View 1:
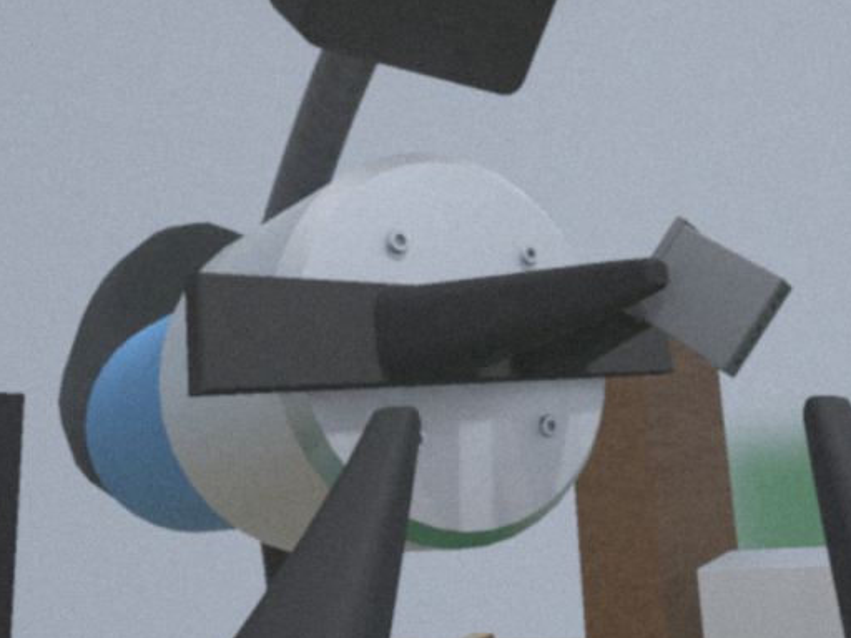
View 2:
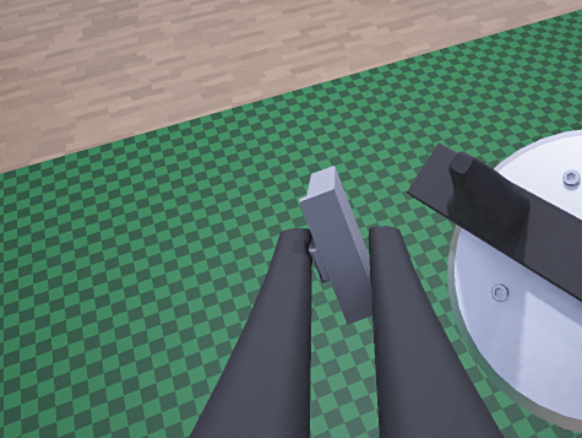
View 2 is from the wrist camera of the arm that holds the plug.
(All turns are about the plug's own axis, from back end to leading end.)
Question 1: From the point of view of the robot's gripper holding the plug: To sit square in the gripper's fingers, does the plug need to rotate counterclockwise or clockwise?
clockwise
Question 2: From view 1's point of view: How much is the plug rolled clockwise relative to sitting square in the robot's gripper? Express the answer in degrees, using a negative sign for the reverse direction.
19.4
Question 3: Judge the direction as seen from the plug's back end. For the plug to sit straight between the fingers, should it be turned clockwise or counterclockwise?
clockwise
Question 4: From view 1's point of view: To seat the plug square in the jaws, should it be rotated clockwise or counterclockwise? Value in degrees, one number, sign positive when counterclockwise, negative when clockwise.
19.4
